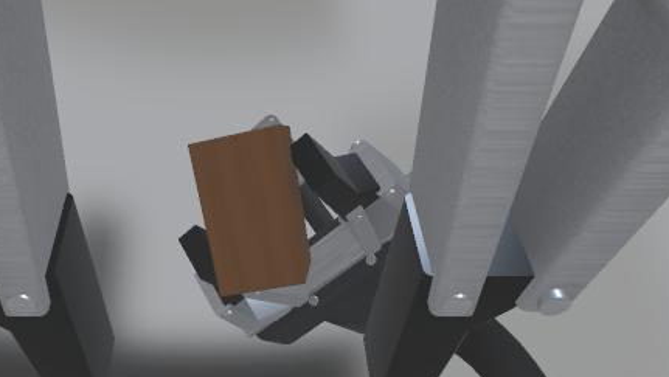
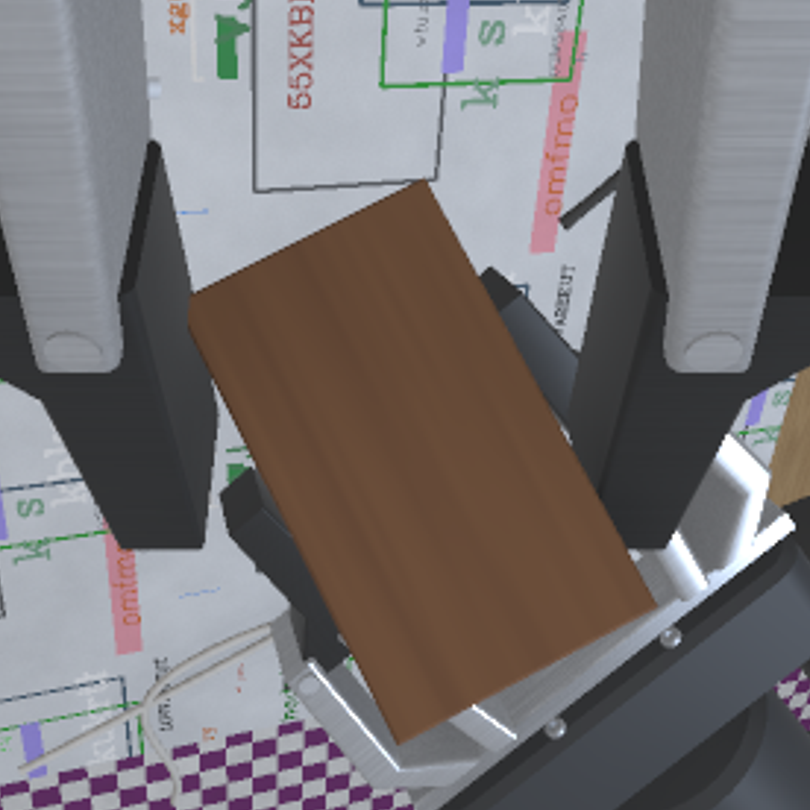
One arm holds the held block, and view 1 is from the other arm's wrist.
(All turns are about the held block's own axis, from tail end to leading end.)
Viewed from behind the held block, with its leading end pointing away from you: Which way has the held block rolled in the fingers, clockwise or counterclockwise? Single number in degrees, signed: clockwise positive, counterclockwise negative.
-27.4
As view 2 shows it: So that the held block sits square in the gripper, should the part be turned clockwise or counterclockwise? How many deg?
Clockwise, 27.4 deg
